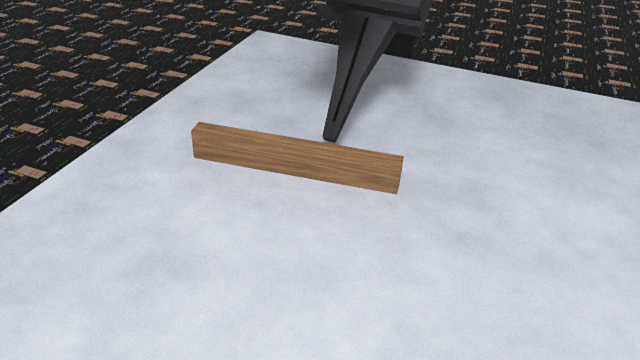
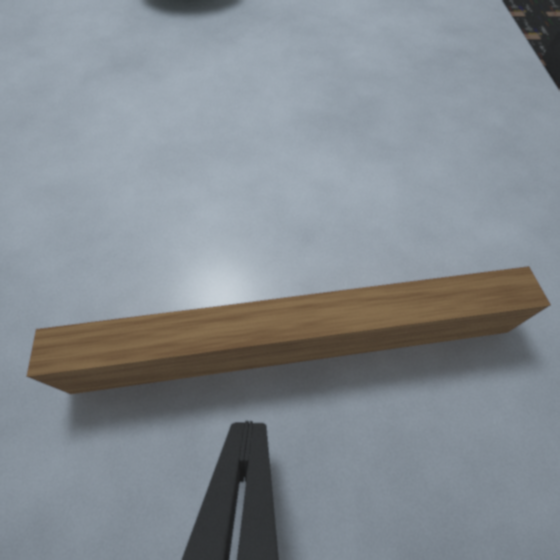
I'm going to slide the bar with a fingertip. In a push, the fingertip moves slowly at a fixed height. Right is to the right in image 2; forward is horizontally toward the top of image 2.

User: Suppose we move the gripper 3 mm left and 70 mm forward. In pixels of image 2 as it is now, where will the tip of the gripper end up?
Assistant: [248, 257]

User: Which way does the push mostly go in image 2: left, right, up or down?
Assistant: up

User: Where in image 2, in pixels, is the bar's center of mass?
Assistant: [297, 331]

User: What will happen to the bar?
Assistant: It slides, and turns clockwise by about 30° (seen from above).
